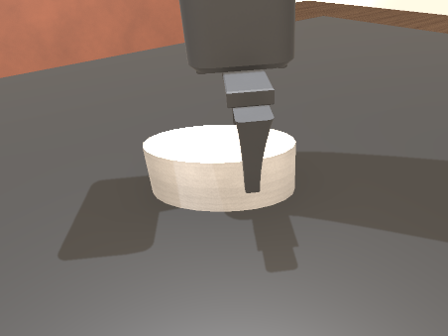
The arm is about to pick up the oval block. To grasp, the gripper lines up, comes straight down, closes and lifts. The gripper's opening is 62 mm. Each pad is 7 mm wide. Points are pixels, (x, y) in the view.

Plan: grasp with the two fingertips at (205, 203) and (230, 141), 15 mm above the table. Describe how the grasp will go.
It's held firmly, and lifts cleanly.
